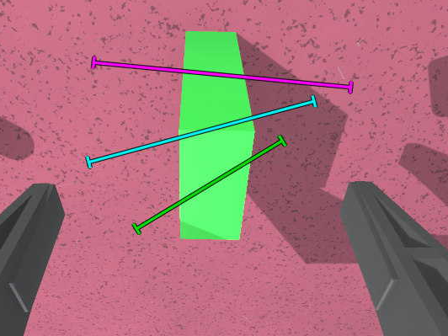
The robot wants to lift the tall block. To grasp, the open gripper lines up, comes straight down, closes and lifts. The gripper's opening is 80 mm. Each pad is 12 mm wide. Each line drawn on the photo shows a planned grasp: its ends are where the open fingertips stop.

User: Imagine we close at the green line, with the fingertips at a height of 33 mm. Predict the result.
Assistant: A finger catches its edge, and pushes it aside.
